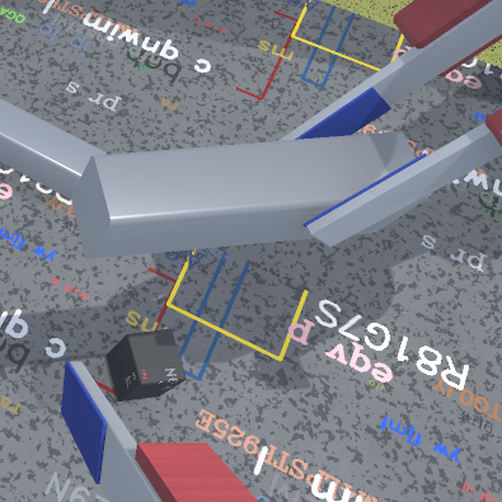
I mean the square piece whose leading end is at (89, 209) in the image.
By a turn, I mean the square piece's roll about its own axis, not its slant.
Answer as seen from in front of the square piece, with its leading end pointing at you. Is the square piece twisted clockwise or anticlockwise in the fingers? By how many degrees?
clockwise, 10°
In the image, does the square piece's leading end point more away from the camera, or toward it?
toward
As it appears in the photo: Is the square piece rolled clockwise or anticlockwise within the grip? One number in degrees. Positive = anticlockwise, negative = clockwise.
-10
